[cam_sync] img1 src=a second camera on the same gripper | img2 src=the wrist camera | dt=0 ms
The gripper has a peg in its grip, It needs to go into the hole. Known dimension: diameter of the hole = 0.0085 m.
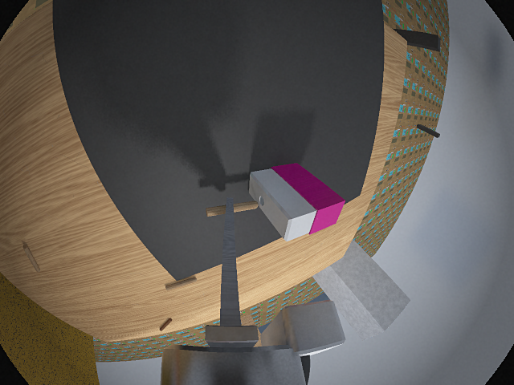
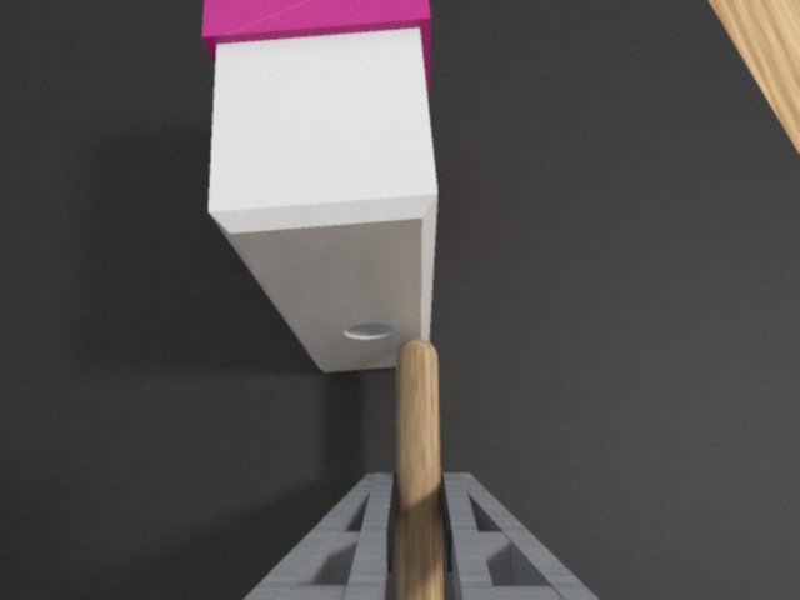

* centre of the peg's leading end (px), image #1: (257, 204)
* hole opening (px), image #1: (261, 201)
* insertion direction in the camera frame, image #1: [0.90, -0.20, 0.39]
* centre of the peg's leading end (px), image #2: (416, 339)
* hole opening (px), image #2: (370, 331)
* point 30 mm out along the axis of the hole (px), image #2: (380, 509)
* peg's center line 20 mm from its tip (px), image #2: (418, 448)
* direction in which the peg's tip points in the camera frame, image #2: [0.00, -0.95, 0.31]
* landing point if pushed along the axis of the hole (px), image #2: (416, 338)
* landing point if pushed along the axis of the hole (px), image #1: (257, 204)
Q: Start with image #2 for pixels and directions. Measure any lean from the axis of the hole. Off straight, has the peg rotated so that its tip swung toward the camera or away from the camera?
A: Toward the camera
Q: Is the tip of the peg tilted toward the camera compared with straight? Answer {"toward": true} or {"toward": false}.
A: {"toward": true}
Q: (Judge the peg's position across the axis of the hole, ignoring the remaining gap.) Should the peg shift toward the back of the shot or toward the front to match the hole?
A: Toward the front
